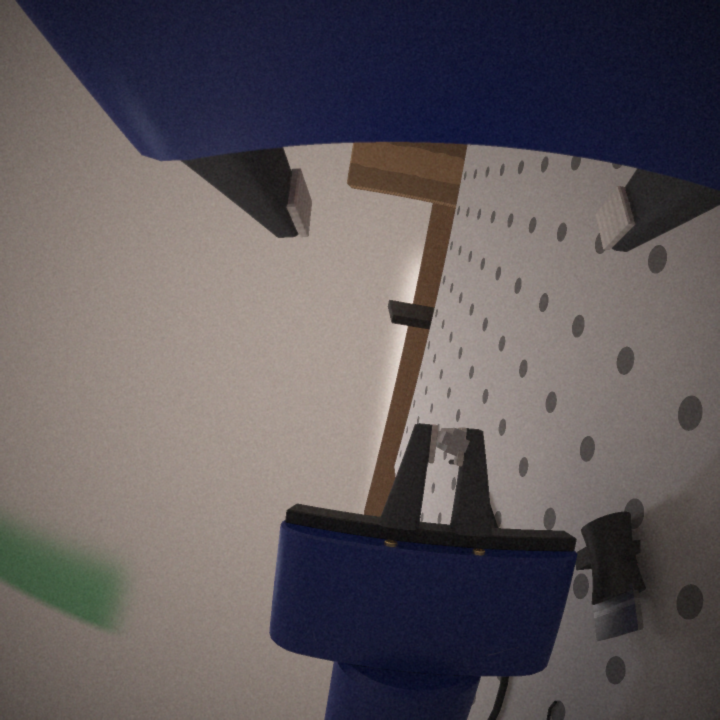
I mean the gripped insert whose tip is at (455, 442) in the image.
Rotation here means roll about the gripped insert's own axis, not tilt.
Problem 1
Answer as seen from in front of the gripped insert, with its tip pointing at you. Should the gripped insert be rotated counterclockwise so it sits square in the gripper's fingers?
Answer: Yes
